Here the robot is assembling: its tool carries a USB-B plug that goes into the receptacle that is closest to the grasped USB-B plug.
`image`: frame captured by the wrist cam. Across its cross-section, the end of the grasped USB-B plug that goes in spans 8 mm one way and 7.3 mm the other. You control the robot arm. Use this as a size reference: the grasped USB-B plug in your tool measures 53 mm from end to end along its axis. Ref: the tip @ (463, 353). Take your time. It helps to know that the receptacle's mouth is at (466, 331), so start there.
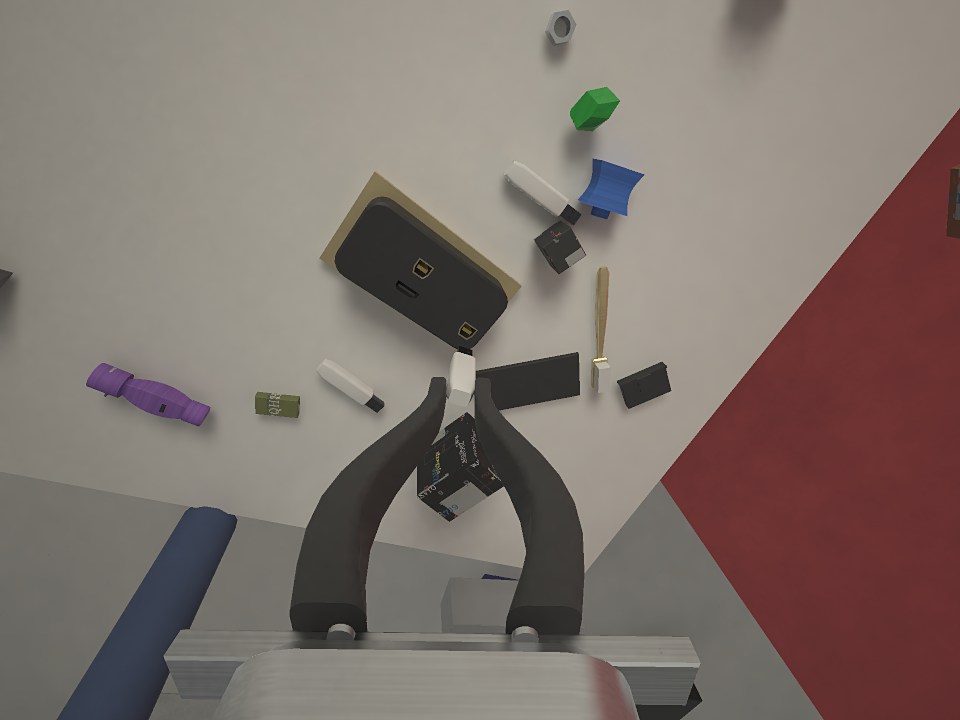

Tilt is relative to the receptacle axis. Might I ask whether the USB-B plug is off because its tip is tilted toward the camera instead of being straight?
No
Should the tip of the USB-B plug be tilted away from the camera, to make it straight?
No
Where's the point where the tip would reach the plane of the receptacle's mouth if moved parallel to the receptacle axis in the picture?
(459, 330)
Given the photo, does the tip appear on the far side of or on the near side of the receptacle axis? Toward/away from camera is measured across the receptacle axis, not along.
near side
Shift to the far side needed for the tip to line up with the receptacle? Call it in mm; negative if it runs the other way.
+2
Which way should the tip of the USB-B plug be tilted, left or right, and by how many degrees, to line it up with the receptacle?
Left, 6 degrees
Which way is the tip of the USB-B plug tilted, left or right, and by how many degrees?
Right, 6 degrees
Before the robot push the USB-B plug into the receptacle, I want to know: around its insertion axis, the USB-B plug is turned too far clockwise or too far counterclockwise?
Too far counterclockwise
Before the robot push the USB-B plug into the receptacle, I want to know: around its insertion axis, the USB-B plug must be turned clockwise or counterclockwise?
Clockwise
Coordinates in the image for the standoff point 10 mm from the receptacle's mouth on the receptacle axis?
(468, 338)
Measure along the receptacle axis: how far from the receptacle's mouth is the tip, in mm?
31 mm
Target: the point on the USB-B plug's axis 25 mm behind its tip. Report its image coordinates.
(462, 371)
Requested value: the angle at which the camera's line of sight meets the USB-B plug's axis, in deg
22
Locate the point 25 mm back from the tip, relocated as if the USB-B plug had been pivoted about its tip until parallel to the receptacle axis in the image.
(468, 375)
